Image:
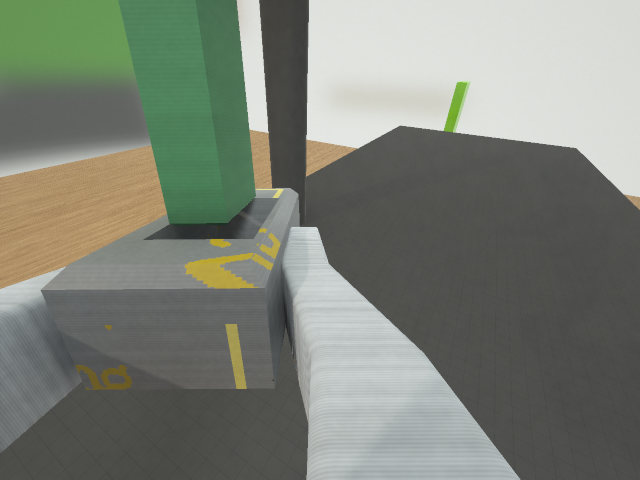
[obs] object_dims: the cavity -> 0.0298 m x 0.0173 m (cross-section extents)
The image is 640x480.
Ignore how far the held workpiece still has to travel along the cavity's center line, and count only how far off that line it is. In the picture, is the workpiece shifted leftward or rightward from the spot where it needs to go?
It's shifted leftward.

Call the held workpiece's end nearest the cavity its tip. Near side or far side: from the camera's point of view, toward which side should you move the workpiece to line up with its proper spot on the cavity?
Near side

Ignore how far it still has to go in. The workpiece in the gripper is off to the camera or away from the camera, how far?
Away from the camera, 3.0 mm.

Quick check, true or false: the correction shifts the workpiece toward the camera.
True
